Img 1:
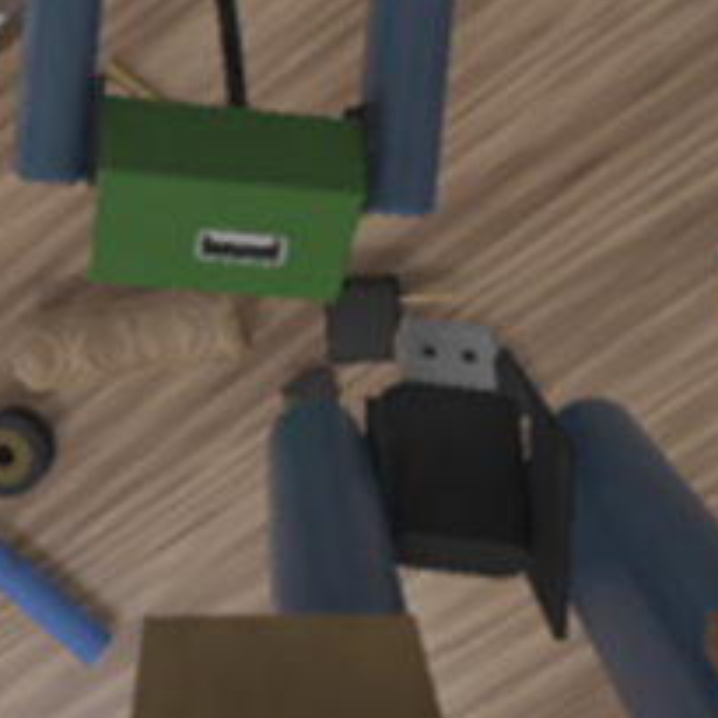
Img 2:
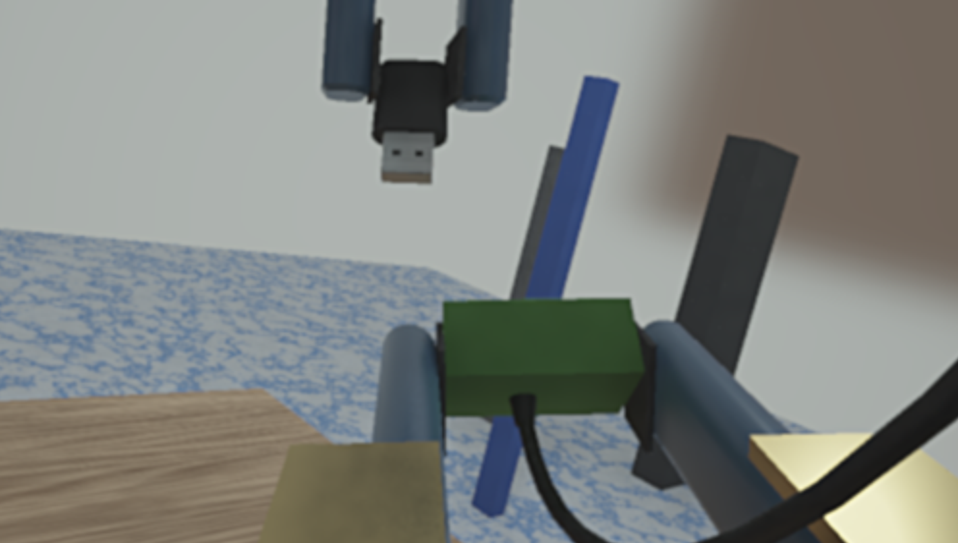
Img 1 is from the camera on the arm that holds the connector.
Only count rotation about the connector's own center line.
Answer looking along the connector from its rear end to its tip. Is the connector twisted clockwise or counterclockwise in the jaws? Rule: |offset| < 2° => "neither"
clockwise
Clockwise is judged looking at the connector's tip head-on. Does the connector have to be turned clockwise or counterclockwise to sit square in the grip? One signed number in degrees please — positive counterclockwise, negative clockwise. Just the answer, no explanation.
-8
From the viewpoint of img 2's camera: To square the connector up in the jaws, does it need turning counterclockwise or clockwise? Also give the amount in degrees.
clockwise, 8°
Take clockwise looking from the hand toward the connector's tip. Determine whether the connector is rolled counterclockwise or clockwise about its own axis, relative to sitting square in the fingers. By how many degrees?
clockwise, 8°
